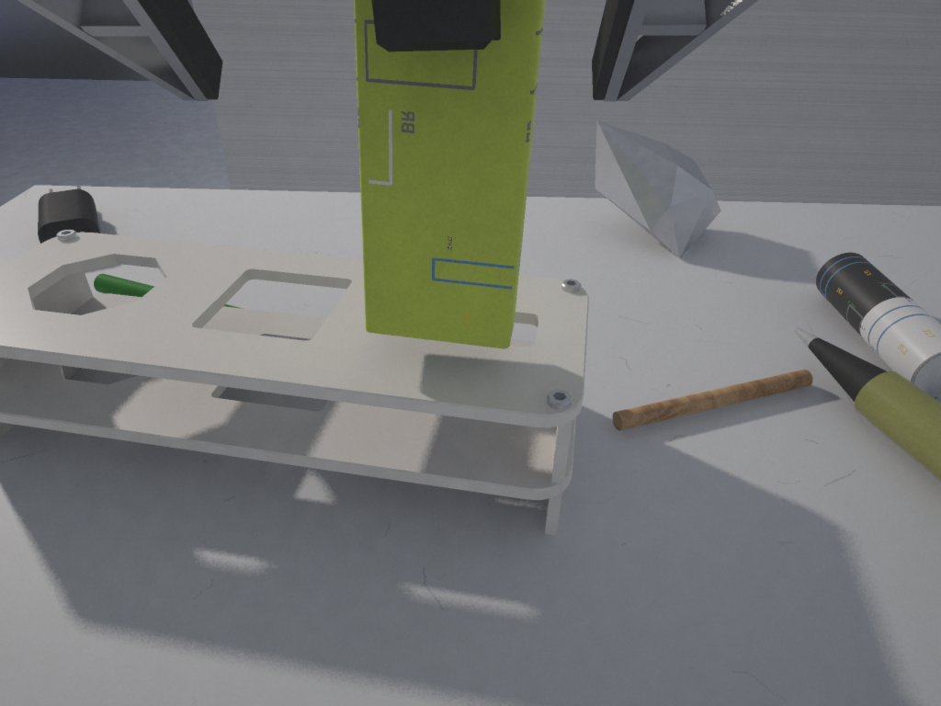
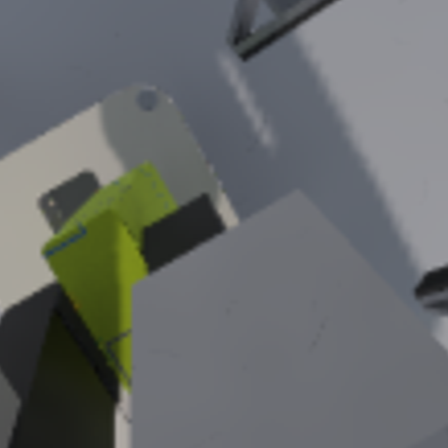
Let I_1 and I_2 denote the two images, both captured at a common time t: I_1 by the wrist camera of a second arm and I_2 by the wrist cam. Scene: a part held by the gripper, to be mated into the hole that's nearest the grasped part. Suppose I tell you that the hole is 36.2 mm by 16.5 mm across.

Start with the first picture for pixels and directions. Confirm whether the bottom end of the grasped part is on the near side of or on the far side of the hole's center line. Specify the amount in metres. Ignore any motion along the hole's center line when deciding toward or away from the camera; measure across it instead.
Near side, 0.0143 m

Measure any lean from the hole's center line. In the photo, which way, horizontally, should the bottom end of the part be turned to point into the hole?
Right

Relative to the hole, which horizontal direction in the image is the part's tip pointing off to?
Left

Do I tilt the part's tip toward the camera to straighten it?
No.

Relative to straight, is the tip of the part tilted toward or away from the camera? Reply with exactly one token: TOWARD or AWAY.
TOWARD

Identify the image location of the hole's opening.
(469, 323)

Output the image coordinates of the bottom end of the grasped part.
(441, 326)

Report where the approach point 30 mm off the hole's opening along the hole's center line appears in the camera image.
(471, 218)

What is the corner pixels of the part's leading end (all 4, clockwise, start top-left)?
(380, 305), (514, 321), (509, 350), (364, 332)

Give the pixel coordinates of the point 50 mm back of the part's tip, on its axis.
(448, 110)

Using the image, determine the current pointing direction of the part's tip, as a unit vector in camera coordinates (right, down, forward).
[-0.05, 0.86, 0.51]

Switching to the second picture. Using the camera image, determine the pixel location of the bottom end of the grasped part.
(160, 235)

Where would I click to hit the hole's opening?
(97, 245)

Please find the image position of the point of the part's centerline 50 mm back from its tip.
(142, 281)

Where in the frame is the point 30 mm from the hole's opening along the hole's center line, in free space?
(91, 267)

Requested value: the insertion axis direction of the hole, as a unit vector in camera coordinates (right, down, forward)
[0.01, -0.17, 0.98]

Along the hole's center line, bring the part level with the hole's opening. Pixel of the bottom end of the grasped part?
(159, 230)

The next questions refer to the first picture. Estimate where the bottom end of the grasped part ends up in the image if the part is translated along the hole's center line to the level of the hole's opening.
(441, 353)
